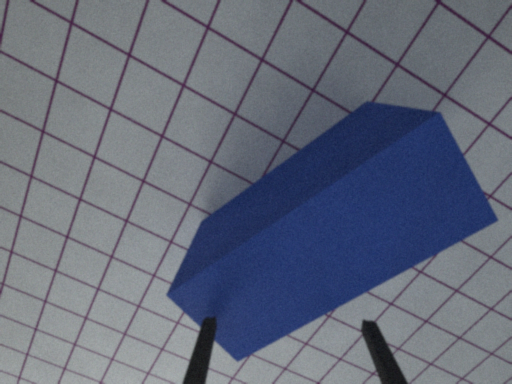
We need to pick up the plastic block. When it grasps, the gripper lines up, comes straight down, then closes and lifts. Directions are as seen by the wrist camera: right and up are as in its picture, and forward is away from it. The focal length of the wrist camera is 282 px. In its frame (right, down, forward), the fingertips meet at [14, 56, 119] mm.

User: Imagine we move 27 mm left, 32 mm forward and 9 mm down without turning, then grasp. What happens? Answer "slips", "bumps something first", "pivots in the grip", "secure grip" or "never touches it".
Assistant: slips

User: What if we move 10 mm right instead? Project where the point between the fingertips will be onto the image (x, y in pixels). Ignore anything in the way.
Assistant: [312, 323]

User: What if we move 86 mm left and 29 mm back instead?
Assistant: [29, 364]

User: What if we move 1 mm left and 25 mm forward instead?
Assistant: [281, 300]

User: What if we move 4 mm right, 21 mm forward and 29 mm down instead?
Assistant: [292, 360]

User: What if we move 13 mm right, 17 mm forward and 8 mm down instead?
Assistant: [312, 323]
